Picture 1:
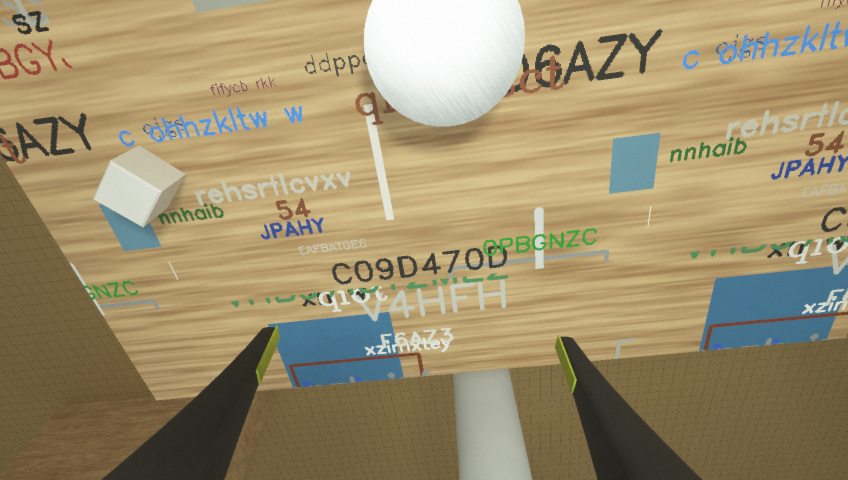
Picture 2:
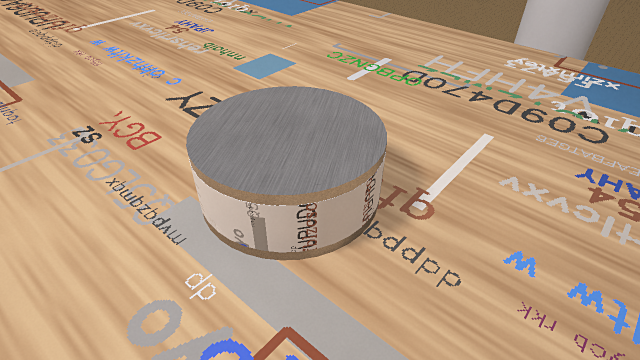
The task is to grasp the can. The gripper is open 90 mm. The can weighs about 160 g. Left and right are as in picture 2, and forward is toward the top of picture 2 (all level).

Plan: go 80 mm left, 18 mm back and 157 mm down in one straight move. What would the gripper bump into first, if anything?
The can
